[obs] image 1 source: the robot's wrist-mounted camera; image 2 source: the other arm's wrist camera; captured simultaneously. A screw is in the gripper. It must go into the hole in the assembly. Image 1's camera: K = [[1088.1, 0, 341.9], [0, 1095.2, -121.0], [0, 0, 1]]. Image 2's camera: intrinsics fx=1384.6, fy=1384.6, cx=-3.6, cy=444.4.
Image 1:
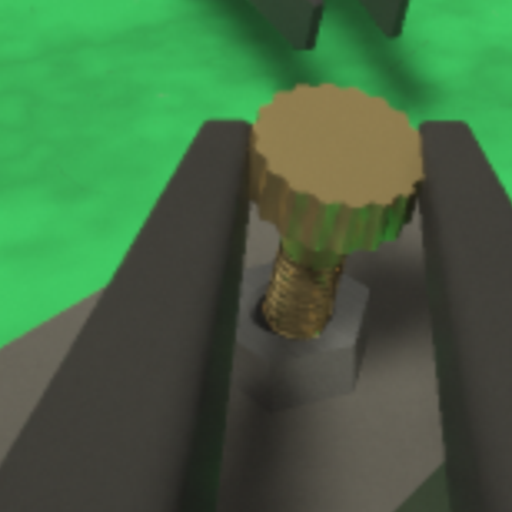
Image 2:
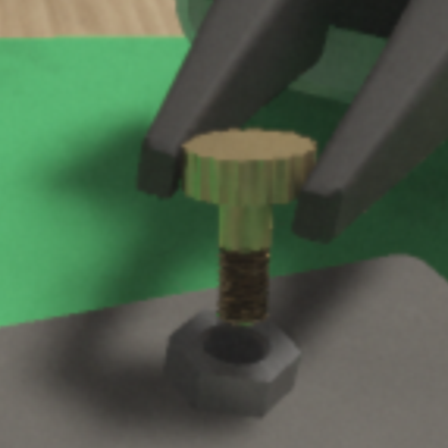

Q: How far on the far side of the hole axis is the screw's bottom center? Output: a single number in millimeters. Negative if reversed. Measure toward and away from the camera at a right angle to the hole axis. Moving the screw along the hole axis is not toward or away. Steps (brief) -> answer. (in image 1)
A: Image 1: bottom at [296, 313], hole at [292, 305]
Image 2: bottom at [242, 316], hole at [235, 344]
Let g be the gap along the axis, d the offset away from image 1's camera, and s the offset to the right in image 1
s ≈ 0.5 mm
In image 1 it looks -0.9 mm out along the axis: 0.78 g + 0.62 d = -0.9
In image 2 it looks 4.3 mm out along the axis: 0.83 g - 0.54 d + 0.09 s = 4.3
Solving: g = 2.3 mm, d = -4.3 mm
Answer: -4.3

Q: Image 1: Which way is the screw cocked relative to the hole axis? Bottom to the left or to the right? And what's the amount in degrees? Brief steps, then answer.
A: Bottom at [296, 313]
20 mm back along its center line: [329, 186]
If it were straight, that would be at [295, 163]
The difference has a component of 33.5 px to the right
At about 9.02 px/mm, that's 33.5 / 9.02 = 3.7 mm
Its tail end leans asin(3.7 / 20) = 11° that way, so its bottom points to the left
Answer: 11° left

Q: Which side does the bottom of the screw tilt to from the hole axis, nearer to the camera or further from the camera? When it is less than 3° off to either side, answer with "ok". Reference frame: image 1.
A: Further

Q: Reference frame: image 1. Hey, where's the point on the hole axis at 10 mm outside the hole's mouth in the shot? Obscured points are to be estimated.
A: [291, 234]

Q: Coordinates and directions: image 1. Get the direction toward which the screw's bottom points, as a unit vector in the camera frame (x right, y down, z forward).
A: [-0.20, 0.87, 0.45]

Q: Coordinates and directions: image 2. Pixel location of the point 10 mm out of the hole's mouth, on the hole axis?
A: [246, 288]

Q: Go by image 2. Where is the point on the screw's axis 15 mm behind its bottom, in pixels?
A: [245, 221]

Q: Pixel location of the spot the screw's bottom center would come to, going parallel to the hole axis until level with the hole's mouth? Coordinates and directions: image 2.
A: [239, 329]

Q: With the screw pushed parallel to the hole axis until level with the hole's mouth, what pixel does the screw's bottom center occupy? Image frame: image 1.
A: [296, 329]
